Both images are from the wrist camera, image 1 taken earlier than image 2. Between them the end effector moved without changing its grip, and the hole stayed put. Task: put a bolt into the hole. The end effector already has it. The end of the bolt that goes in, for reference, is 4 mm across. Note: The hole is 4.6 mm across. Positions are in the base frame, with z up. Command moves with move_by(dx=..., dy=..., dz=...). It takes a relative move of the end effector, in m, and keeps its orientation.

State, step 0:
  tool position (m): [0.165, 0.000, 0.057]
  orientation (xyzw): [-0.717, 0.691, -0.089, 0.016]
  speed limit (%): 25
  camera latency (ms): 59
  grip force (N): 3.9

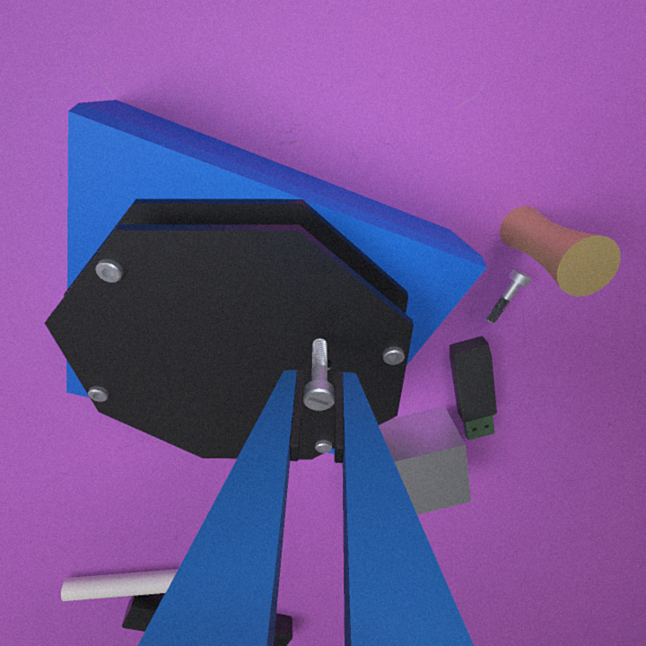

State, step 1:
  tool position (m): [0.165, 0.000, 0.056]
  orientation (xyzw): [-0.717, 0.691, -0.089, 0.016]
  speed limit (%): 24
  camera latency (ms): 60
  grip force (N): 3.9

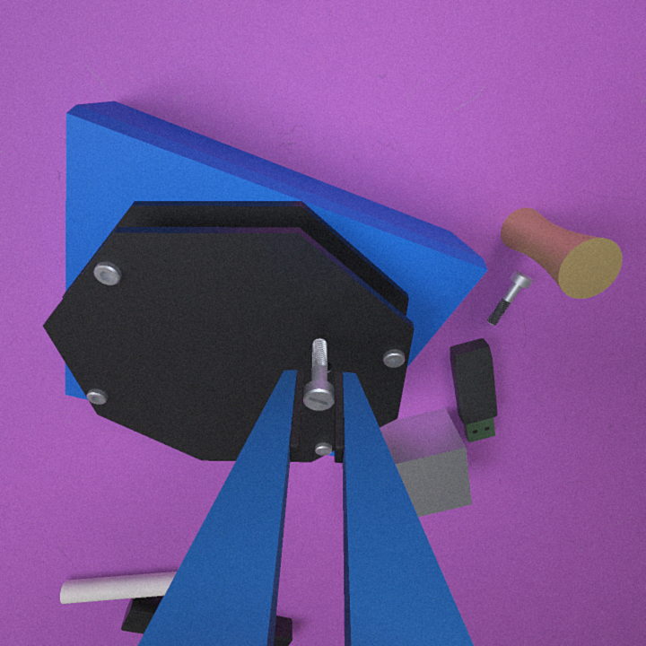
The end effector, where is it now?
[0.165, 0.000, 0.056]
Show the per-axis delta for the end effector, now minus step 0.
[0.000, 0.000, -0.001]
